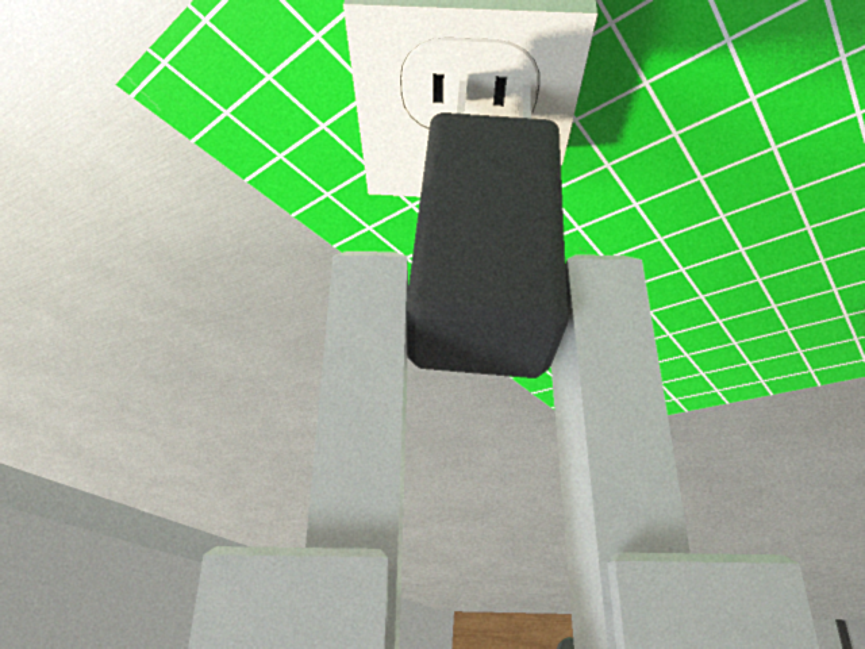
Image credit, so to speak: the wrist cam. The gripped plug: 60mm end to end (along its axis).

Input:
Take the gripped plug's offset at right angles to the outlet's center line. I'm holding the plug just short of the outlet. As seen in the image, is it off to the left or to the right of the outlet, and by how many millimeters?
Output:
To the right, 5 mm
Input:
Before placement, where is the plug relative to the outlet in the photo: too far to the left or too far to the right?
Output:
It's too far to the right.
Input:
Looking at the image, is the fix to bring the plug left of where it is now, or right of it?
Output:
The fix is to bring it left.
